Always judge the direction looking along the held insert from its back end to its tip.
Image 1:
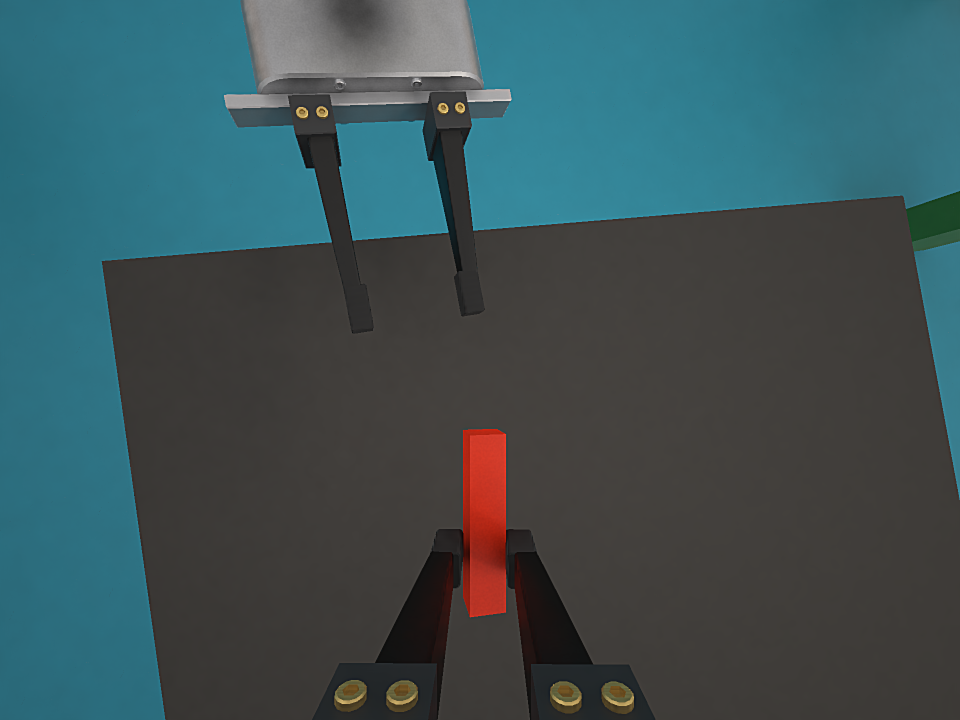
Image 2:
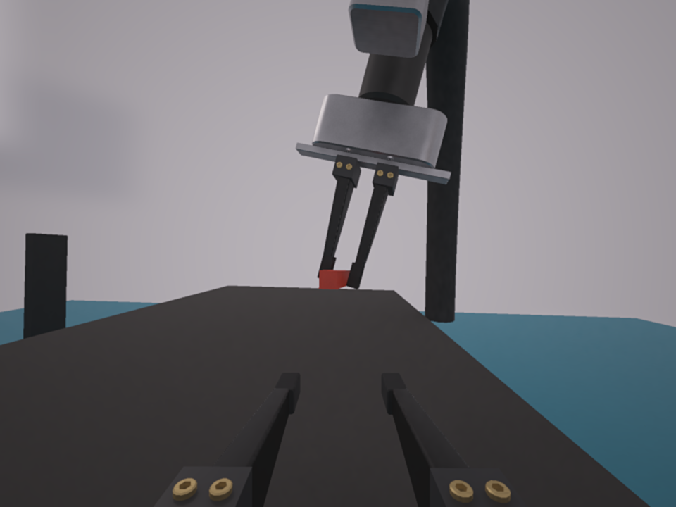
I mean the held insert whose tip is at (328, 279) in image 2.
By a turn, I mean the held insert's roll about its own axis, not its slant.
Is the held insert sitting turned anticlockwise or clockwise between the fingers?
clockwise
